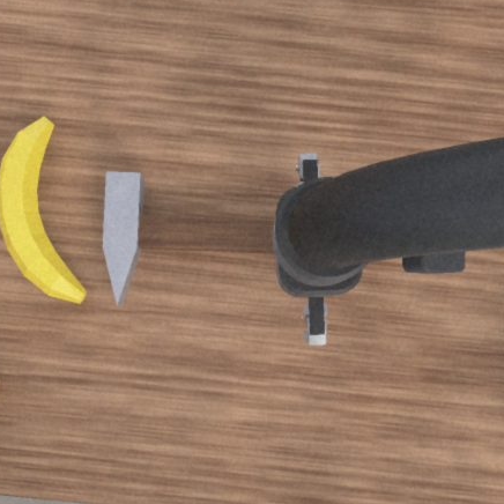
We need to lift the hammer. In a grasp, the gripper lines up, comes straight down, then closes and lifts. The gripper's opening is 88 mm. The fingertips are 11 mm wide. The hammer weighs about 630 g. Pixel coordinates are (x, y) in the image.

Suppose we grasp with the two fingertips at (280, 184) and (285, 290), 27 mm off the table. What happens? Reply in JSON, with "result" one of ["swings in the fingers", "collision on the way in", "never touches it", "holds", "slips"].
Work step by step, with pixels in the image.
Way in: clear.
Between the pads: nothing. They close 6 mm short of it.
Answer: {"result": "never touches it"}
